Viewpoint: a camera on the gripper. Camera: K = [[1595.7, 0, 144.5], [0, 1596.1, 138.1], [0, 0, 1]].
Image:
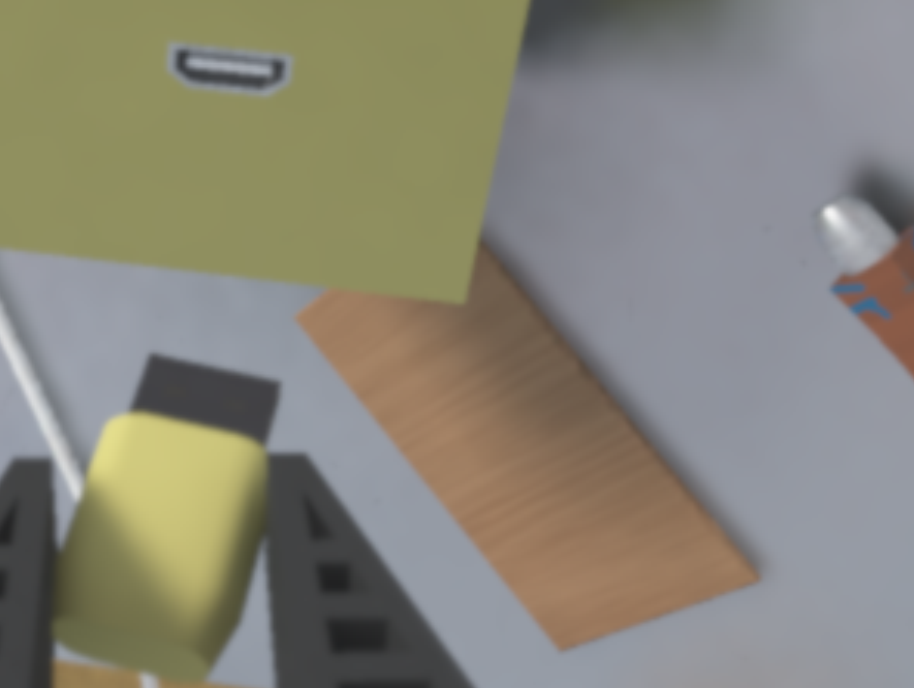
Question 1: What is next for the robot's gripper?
Swing the grasped plug's tail end 8° right and 9° towards the camera, pivoting on its tip. Shift the grasped plug 4.0 mm left and 0.7 mm away from the camera. Then guide it straight in.
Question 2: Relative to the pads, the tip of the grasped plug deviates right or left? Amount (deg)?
right, 17°
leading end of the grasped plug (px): (215, 378)
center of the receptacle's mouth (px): (228, 70)
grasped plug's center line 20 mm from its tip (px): (163, 543)
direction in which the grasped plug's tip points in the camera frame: [0.28, -0.69, 0.67]
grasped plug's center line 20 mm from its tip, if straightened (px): (193, 530)
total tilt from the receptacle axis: 12°
